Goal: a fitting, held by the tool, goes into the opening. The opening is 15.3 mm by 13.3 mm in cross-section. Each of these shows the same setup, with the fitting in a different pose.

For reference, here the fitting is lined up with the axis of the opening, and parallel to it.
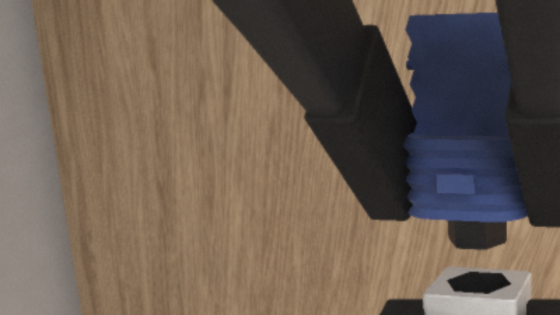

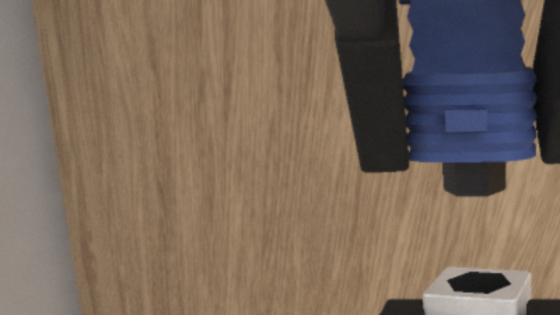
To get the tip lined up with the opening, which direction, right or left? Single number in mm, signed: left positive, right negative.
-0.2
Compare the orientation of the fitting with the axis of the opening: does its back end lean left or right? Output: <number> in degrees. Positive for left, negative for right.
0.0
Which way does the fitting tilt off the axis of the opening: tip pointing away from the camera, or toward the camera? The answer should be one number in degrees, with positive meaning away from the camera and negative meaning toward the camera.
0.0
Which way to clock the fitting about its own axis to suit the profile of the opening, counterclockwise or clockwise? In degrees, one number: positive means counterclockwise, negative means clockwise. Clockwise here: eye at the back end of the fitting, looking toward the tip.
-10.5
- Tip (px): [474, 190]
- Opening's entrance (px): [478, 282]
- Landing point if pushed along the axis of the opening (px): [478, 283]

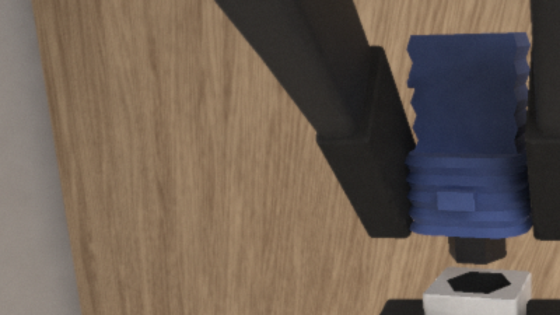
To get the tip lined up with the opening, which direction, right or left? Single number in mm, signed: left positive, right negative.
-0.1
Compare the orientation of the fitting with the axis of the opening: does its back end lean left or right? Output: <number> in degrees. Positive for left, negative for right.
0.0
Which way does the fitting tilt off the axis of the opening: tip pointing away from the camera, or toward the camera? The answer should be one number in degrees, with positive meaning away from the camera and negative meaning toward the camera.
0.0
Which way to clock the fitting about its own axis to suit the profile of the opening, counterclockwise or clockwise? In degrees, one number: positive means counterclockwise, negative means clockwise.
0.0
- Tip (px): [477, 256]
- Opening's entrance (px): [478, 282]
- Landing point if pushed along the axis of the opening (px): [478, 282]
